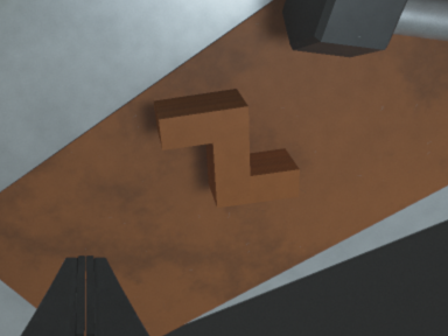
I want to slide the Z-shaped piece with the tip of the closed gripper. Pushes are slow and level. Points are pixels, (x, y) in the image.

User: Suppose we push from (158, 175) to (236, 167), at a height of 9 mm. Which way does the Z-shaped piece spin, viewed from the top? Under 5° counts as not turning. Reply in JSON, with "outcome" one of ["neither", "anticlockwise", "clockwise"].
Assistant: {"outcome": "anticlockwise"}
